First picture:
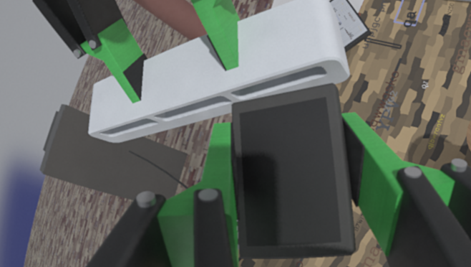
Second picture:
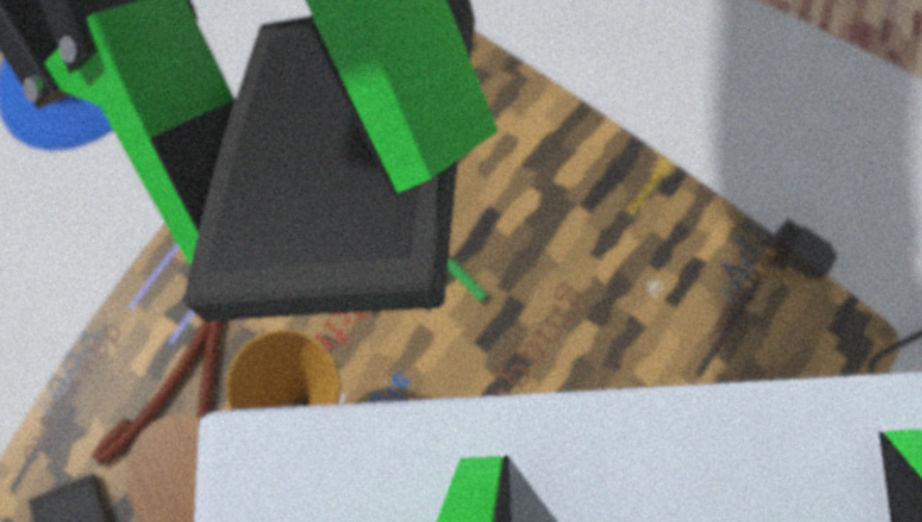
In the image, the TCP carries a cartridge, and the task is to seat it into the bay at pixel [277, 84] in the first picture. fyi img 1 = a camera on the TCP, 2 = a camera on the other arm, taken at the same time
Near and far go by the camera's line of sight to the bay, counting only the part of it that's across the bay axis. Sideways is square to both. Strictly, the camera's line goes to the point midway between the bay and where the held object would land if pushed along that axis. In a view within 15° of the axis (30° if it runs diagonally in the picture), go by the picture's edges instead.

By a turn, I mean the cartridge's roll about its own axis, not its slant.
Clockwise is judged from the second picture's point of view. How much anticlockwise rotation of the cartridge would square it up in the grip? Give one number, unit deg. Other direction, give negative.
25
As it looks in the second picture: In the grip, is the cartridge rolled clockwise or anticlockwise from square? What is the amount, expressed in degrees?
25° clockwise
